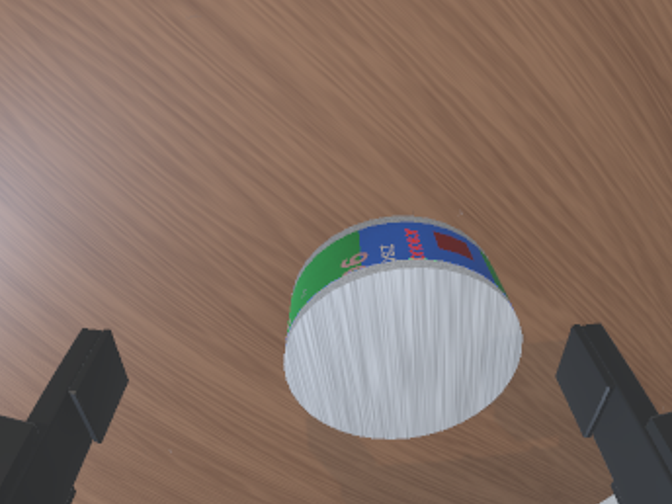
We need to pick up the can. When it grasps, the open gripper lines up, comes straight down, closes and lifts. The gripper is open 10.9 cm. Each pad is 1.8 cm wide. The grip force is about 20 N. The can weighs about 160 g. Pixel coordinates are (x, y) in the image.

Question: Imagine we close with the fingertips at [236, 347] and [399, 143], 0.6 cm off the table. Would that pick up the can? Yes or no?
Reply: No
